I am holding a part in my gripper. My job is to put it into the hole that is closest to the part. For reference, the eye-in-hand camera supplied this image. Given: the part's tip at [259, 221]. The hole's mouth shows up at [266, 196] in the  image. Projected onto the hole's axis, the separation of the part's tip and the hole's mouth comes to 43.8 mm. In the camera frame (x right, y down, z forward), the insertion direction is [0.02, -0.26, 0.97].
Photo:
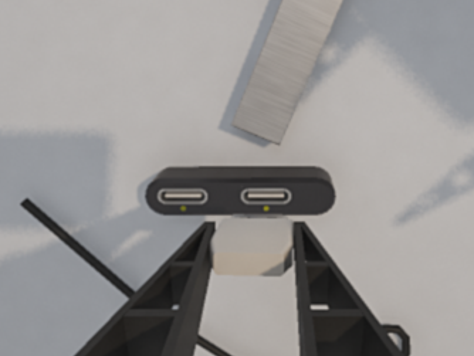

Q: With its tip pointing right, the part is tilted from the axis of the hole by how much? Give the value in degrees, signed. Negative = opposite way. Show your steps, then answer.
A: Tip at [259, 221]
30 mm back along its center line: [248, 263]
If it were straight, that would be at [252, 275]
The difference has a component of 4.7 px left
At about 4.19 px/mm, that's 4.7 / 4.19 = 1.1 mm
Its rear end leans asin(1.1 / 30) = 2° that way, so its tip points right
So: +2

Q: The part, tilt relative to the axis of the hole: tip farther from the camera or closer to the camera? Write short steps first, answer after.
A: Tip at [259, 221]
30 mm back along its center line: [248, 263]
If it were straight, that would be at [252, 275]
The difference has a component of 10.6 px closer to the camera
At about 3.73 px/mm, that's 10.6 / 3.73 = 2.8 mm
Its rear end leans asin(2.8 / 30) = 5° that way, so its tip points farther from the camera
So: farther

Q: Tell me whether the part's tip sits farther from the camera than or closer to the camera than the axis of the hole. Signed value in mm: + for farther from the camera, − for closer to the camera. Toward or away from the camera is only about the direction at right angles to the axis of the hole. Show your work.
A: Tip at [259, 221], hole at [266, 196]
Gap along the axis ≈ 43.8 mm
Pushed straight in, it lands at [265, 174]
Its miss has a component of 21.2 px closer to the camera
Scale that way ≈ 2.32 px/mm
Offset = 21.2 / 2.32 = 9.1 mm
So: -9.1

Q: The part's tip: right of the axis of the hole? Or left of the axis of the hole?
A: left

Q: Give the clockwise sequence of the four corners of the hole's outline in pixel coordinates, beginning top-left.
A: [243, 190], [288, 190], [288, 201], [243, 201]

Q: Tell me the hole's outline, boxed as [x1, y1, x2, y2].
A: [243, 190, 288, 201]

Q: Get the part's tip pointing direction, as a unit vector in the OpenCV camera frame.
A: [0.04, -0.16, 0.99]

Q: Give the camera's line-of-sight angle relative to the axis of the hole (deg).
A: 22 deg

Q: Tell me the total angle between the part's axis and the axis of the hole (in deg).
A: 6 deg
